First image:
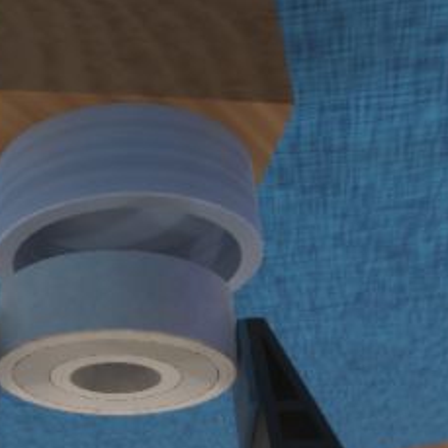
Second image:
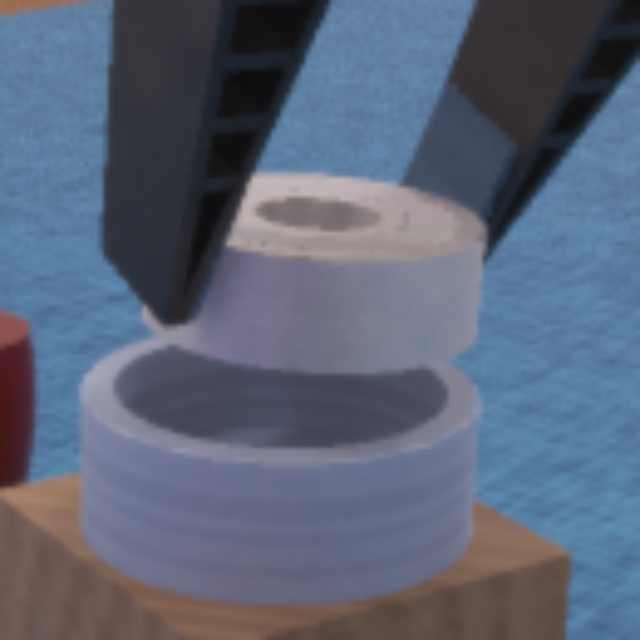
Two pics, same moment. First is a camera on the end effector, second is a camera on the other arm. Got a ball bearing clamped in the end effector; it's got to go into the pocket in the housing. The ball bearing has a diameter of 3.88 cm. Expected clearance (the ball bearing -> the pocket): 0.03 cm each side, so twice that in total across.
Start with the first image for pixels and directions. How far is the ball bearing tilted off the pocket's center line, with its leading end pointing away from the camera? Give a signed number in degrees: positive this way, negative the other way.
0
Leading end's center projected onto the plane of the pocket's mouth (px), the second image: [308, 388]
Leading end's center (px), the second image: [310, 320]
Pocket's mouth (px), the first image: [127, 266]
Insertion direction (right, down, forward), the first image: [-0.04, -0.85, 0.52]
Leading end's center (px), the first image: [115, 305]
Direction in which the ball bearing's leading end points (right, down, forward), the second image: [-0.08, 0.95, 0.31]
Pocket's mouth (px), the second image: [281, 386]
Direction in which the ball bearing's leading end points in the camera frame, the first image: [0.00, -0.85, 0.52]
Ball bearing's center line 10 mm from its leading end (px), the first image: [115, 362]
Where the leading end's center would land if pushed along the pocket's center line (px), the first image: [114, 261]
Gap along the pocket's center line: 8.4 mm
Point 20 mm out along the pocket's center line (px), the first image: [132, 375]
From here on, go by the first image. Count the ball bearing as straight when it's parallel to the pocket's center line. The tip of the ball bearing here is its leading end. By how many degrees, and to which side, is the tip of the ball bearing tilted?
2° to the right
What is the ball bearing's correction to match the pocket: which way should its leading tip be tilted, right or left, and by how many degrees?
Left, 2 degrees
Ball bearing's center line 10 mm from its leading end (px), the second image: [315, 237]
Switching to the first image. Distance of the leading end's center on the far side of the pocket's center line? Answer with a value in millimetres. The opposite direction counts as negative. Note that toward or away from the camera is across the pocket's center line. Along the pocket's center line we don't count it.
-2.2
